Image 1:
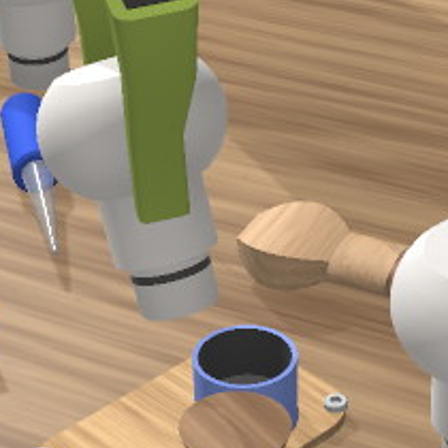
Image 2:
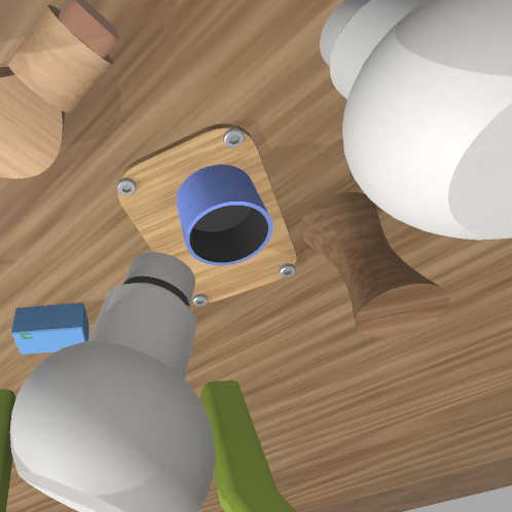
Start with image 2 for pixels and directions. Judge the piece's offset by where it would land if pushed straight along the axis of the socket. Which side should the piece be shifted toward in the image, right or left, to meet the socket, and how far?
Right, 22.2 mm
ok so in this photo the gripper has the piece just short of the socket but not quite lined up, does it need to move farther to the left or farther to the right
farther to the right
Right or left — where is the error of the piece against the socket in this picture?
Left
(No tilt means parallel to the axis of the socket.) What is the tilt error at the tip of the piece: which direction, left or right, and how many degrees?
Right, 22°
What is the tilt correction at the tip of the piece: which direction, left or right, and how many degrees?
Left, 22°
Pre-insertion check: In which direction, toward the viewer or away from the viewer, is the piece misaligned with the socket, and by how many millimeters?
Away from the viewer, 5.4 mm
